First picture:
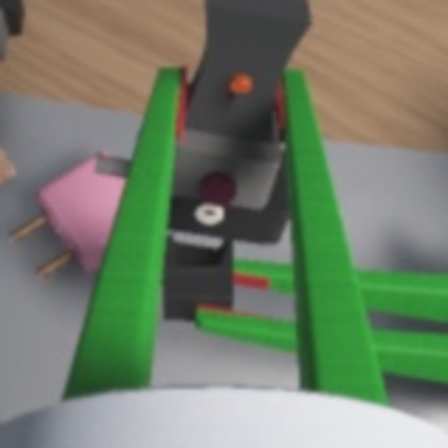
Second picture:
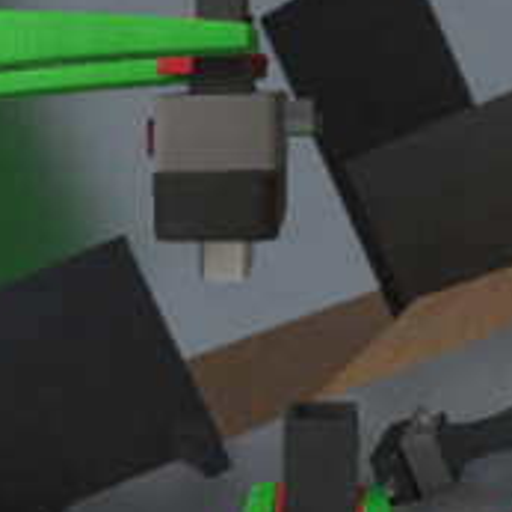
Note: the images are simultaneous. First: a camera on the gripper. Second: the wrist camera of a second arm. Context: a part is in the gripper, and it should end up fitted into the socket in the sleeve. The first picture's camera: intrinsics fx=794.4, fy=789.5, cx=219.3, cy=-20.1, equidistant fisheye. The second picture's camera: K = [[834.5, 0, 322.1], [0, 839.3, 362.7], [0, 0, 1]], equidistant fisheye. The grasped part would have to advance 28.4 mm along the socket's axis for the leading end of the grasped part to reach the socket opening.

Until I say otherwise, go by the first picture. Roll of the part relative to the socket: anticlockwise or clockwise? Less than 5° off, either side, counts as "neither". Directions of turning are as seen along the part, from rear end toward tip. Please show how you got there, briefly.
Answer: Across its tip, its midline runs from (169, 227) to (225, 236)
Matched to the socket, that would run from (169, 227) to (225, 236)
So it's rolled about 0°
Answer: neither
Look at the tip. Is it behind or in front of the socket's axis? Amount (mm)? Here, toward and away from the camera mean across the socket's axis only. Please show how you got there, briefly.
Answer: The first picture: tip at (197, 231), socket at (198, 251)
The second picture: tip at (227, 272), socket at (322, 410)
Let g be the gap along the axis, d the offset away from the first picture's camera, and s the offset to the right in the first picture
s ≈ -0.2 mm
In the first picture it looks 5.1 mm out along the axis: 0.7 g + 0.72 d = 5.1
In the second picture it looks -20.4 mm across the axis (right is positive): 1.0 d + 0.05 s = -20.4
Solving: g = 28.3 mm, d = -20.4 mm
Answer: In front, 20.4 mm
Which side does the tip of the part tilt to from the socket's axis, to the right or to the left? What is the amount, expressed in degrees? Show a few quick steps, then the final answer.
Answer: Tip at (197, 231)
50 mm back along its center line: (239, 73)
If it were straight, that would be at (195, 66)
The difference has a component of 43.9 px to the right
At about 4.63 px/mm, that's 43.9 / 4.63 = 9.5 mm
Its rear end leans asin(9.5 / 50) = 11° that way, so its tip points to the left
Answer: Left, 11°
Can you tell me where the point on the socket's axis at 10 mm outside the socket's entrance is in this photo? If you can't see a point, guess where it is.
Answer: (198, 227)
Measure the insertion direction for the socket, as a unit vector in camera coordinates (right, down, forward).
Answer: [-0.01, 0.90, 0.44]
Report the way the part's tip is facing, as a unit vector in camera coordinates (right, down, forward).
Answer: [-0.20, 0.87, 0.45]
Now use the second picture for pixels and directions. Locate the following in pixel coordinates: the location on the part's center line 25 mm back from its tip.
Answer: (224, 151)
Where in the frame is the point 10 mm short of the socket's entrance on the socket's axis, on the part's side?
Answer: (323, 363)
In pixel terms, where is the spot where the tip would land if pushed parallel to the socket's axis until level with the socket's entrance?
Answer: (225, 408)
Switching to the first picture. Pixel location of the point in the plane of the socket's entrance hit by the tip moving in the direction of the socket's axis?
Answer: (198, 303)
